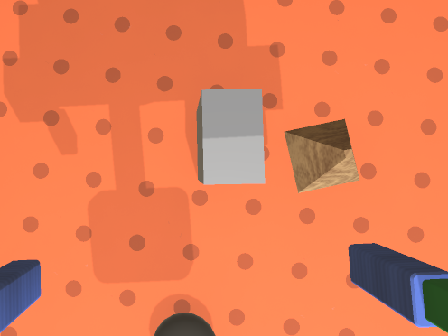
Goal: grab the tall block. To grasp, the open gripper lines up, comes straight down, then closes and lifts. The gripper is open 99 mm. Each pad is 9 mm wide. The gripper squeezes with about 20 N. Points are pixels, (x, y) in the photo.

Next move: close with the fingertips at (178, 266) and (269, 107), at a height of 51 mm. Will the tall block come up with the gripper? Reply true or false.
false
